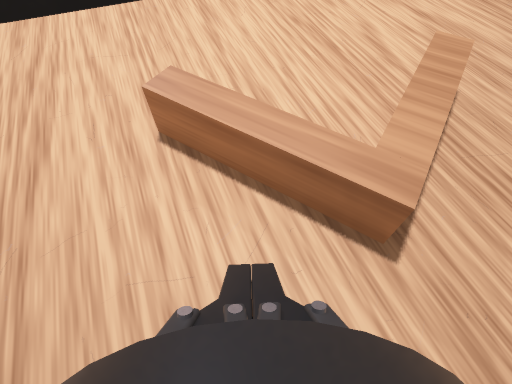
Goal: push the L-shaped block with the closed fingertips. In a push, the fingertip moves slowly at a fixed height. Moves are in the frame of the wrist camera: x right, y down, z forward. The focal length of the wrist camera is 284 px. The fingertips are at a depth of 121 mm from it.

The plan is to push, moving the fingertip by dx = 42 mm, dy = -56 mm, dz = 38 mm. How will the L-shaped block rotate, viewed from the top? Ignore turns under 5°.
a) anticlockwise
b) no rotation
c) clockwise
b

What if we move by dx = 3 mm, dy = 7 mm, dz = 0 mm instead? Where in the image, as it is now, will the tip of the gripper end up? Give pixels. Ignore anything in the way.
(258, 295)

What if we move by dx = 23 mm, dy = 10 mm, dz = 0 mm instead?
(304, 302)

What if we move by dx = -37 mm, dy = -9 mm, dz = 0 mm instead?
(163, 256)
